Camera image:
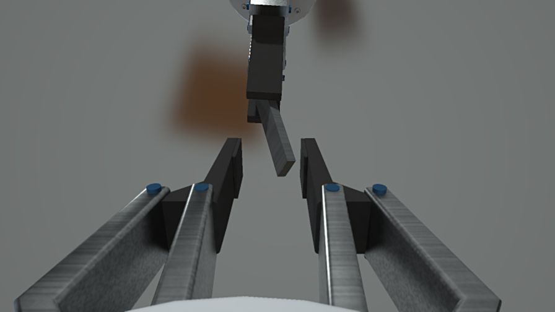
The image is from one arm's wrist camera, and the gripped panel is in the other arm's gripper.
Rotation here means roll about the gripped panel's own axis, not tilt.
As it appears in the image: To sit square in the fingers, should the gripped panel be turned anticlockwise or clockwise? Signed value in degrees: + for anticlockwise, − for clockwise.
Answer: 18
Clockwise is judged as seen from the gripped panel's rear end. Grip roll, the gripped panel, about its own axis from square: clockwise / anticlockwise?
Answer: Anticlockwise
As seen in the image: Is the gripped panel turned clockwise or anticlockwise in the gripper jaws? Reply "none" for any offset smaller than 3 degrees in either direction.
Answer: Clockwise
